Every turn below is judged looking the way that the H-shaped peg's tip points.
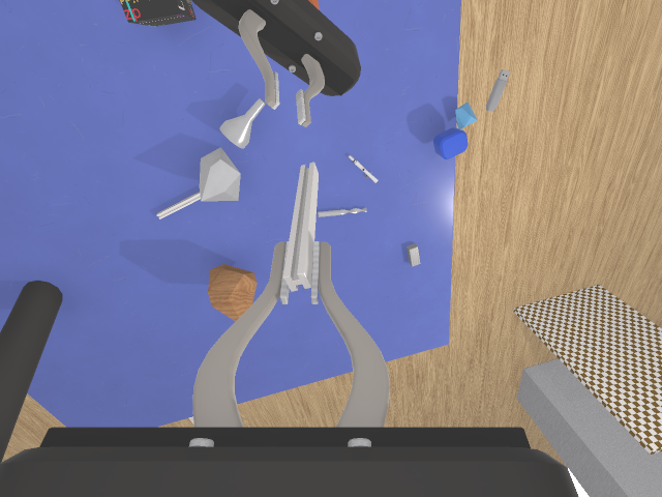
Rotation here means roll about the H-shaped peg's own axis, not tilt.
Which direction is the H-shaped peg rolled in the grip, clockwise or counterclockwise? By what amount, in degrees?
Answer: Counterclockwise, 17°
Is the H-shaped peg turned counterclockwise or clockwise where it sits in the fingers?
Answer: Counterclockwise
